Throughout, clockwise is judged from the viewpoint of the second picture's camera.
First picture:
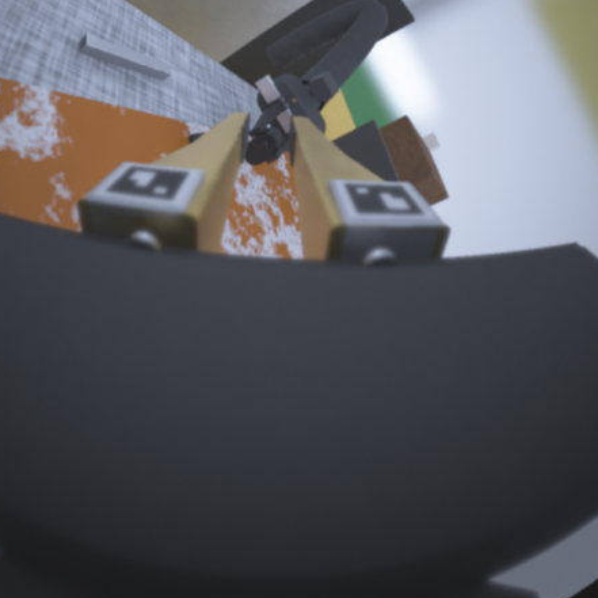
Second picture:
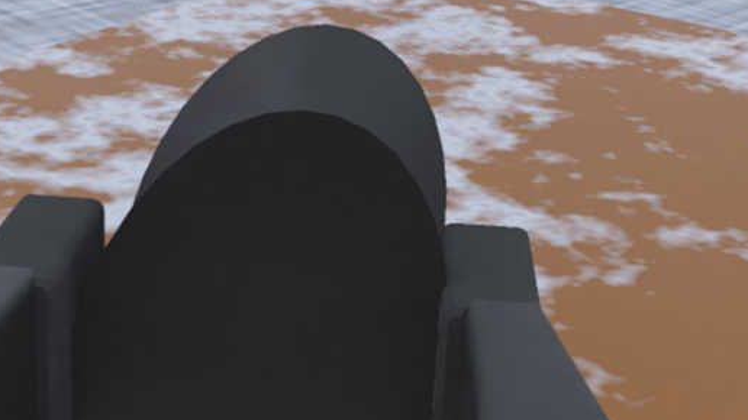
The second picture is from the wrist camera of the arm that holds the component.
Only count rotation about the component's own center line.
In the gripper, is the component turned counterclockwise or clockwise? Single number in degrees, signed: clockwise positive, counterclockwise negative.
15
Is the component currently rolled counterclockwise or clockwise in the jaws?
Clockwise
